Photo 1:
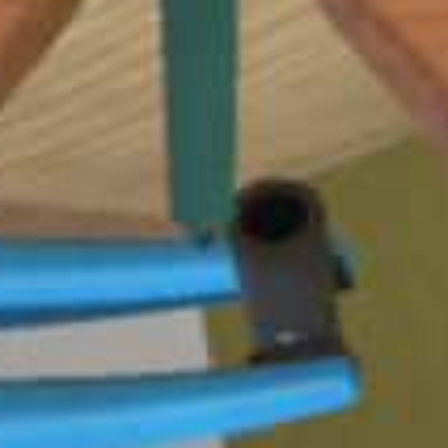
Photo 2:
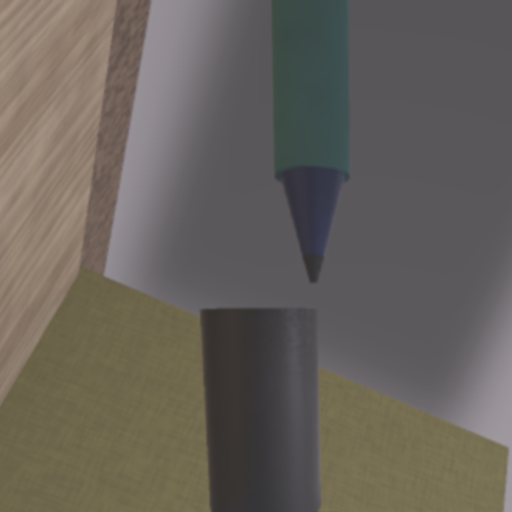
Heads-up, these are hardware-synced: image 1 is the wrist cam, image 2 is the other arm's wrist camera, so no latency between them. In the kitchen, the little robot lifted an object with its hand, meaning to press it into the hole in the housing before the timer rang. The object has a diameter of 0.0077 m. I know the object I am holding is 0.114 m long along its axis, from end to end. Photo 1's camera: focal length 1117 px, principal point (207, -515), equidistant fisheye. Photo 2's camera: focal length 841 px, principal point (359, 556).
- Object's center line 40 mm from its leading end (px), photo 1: (199, 50)
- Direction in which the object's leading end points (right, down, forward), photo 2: [0.01, 0.99, 0.12]
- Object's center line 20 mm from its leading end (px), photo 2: (310, 77)
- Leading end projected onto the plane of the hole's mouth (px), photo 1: (204, 261)
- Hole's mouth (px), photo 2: (259, 309)
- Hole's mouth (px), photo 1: (273, 216)
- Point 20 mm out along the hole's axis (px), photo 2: (252, 117)
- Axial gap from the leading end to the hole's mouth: 2.4 mm
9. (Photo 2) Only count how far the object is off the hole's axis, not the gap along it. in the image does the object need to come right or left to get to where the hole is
left
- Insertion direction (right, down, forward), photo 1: [0.13, 0.94, 0.31]
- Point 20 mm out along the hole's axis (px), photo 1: (257, 127)
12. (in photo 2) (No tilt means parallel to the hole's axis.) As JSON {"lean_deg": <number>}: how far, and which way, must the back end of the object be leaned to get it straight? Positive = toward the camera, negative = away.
{"lean_deg": 7}
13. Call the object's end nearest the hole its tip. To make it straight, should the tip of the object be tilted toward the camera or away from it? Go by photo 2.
The tip should be tilted 7° away from the camera.
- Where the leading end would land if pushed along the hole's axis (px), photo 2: (314, 306)
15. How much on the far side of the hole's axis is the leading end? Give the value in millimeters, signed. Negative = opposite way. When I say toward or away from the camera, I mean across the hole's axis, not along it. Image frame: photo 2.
-9.2
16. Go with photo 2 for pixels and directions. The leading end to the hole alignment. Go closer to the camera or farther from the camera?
Farther
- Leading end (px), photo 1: (202, 251)
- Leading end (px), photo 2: (313, 282)
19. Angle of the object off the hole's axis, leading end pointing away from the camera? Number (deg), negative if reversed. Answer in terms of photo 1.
+1
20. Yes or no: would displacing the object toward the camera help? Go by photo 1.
No
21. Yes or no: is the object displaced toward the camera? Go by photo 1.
Yes
